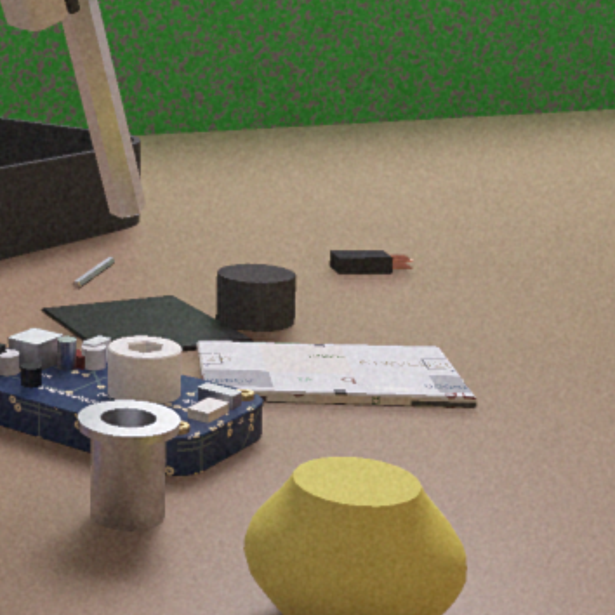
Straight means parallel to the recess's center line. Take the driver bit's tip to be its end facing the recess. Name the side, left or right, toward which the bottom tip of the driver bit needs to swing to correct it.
left
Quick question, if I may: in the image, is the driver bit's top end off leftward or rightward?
It is off 12.7° leftward.
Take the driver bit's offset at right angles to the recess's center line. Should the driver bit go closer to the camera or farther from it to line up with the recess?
Farther
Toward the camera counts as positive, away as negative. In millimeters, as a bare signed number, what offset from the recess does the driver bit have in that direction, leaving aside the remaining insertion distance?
3
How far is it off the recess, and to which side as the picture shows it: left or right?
4 mm to the left
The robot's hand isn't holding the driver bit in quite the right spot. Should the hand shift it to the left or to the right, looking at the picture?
It should shift it to the right.
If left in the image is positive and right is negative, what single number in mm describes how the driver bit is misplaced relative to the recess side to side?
+4 mm
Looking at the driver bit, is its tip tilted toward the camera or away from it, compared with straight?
away
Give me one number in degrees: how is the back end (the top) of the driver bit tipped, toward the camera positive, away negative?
+16.9°
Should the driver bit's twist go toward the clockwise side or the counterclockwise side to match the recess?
counterclockwise
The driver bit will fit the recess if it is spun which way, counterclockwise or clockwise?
counterclockwise
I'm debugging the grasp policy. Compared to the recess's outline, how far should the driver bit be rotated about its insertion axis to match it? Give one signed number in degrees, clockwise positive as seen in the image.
-17.4°
